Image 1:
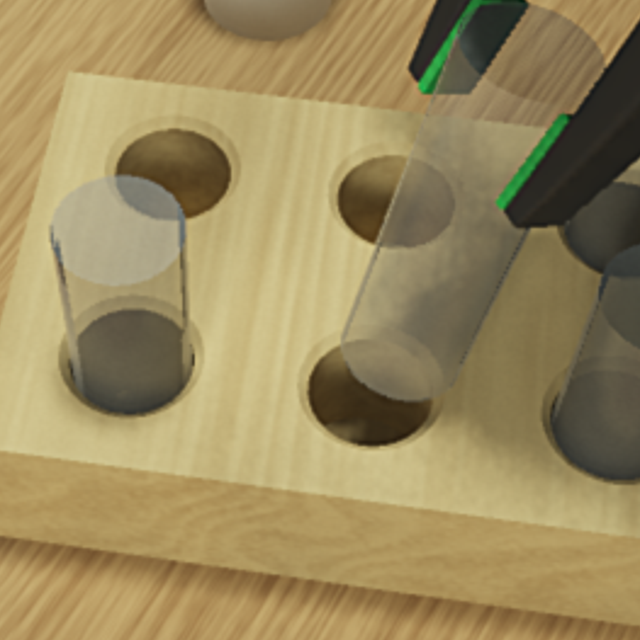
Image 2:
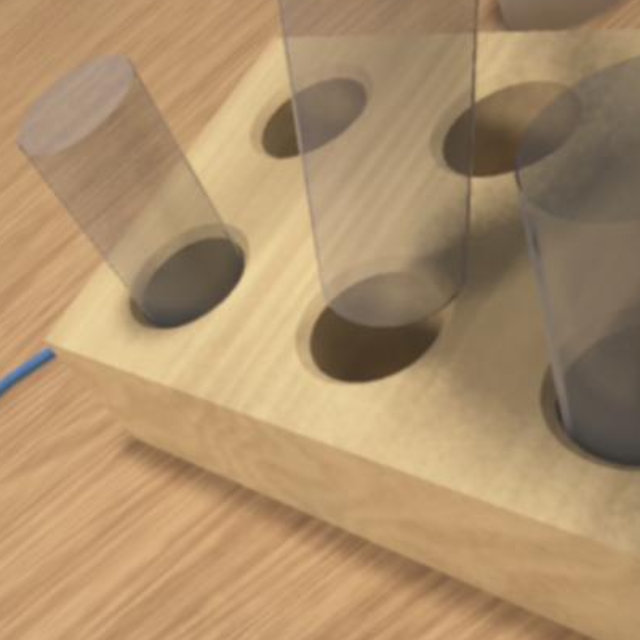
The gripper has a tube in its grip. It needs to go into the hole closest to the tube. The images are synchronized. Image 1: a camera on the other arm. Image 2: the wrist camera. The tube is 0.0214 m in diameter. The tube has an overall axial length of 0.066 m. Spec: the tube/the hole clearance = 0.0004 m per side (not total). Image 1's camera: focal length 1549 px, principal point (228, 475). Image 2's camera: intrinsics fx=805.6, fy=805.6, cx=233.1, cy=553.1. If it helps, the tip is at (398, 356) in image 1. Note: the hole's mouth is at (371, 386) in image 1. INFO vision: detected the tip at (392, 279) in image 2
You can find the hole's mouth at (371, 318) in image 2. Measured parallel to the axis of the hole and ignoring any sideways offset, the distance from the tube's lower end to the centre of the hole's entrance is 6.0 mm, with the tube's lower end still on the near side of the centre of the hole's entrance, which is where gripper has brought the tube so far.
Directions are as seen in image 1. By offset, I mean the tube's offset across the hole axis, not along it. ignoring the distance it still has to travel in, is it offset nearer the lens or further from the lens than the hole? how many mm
further from the lens, 3.3 mm

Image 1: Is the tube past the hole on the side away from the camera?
Yes

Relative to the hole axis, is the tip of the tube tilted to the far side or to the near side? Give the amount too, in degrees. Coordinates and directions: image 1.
10° to the near side

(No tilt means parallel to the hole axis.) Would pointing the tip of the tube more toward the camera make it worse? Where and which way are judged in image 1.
Yes
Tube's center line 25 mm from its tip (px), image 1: (442, 256)
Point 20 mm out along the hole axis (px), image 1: (380, 323)
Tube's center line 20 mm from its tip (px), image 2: (385, 155)
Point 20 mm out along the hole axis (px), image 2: (328, 219)
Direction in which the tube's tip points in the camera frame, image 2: [0.21, 0.50, 0.84]
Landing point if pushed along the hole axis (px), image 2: (403, 307)
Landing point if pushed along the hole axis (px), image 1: (395, 374)

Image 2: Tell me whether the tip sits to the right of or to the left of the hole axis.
Right

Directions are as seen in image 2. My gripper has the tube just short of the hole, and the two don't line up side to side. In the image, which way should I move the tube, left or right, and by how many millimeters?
Left, 5.0 mm
